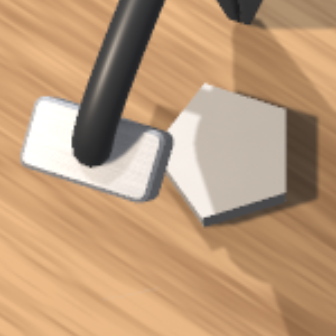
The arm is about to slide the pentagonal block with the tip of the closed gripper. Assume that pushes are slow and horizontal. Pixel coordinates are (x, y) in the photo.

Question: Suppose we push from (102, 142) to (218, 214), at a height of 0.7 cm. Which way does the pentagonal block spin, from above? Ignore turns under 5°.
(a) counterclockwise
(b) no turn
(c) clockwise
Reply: a
